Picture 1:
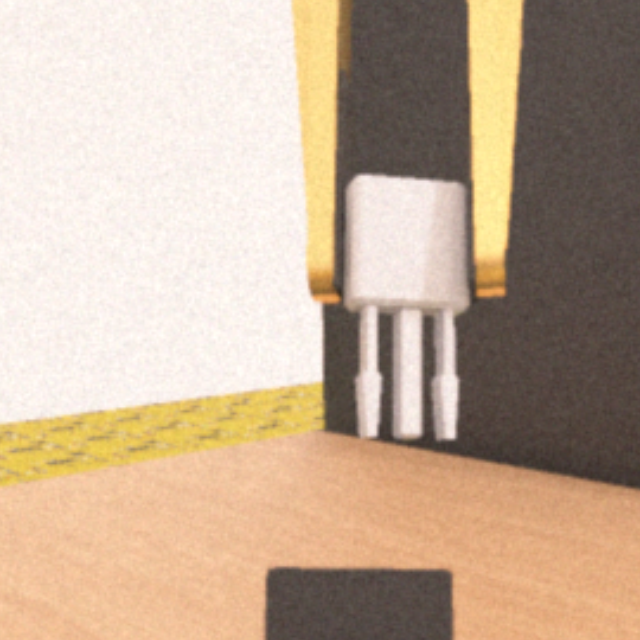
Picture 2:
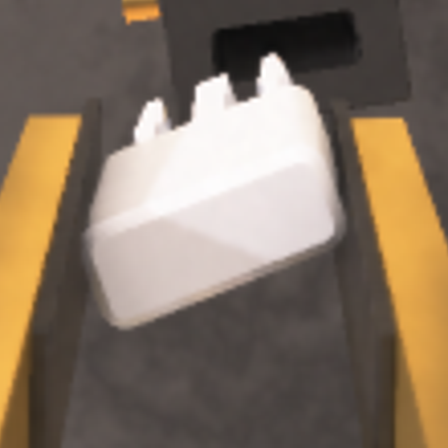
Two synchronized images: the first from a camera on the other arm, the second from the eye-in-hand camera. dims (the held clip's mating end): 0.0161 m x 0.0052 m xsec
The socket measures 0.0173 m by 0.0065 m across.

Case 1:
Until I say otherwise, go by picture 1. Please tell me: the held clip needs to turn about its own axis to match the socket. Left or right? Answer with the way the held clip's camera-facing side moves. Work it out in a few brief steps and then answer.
Across its tip, its midline runs from (363, 437) to (450, 439)
Matched to the socket, that would run from (362, 438) to (452, 438)
So it's rolled about 13° right
Answer: left
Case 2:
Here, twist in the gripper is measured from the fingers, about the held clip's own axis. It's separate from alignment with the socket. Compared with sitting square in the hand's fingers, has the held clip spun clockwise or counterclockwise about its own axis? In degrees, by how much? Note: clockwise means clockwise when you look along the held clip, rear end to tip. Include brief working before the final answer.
Across its tip, its midline runs from (363, 437) to (450, 439)
Square in the fingers, that would run from (362, 438) to (452, 438)
So it's rolled about 22° counterclockwise
Answer: counterclockwise, 22 deg
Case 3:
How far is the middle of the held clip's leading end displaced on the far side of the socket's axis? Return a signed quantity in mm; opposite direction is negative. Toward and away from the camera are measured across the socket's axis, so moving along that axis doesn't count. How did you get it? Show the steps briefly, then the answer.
Picture 1: tip at (407, 438), socket at (359, 568)
Picture 2: tip at (220, 102), socket at (286, 47)
Let g be the gap along the axis, d the offset away from picture 1's camera, and s the offset to the right in picture 1
s ≈ 7.4 mm
In picture 1 it looks 20.3 mm out along the axis: 1.0 g + 0.01 d = 20.3
In picture 2 it looks 4.6 mm out along the axis: 0.27 g + 0.96 d - 0.01 s = 4.6
Solving: g = 20.3 mm, d = -0.8 mm
Answer: -0.8
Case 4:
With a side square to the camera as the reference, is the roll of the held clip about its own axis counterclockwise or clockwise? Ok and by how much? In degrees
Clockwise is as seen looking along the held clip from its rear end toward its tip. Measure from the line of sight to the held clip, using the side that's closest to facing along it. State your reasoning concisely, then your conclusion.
Across its tip, its midline runs from (363, 437) to (450, 439)
Square to the camera, that would run from (362, 438) to (452, 438)
So it's rolled about 15° counterclockwise
Answer: counterclockwise, 15 deg
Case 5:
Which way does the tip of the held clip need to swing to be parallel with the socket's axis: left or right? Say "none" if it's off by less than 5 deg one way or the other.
none
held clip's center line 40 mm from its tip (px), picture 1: (406, 200)
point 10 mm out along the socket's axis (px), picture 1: (360, 503)
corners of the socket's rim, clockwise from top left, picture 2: (208, 30), (355, 8), (363, 64), (216, 86)
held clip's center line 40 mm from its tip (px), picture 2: (213, 229)
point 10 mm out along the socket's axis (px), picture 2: (289, 72)
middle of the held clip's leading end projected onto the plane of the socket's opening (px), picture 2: (221, 48)
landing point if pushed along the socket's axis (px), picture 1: (407, 568)
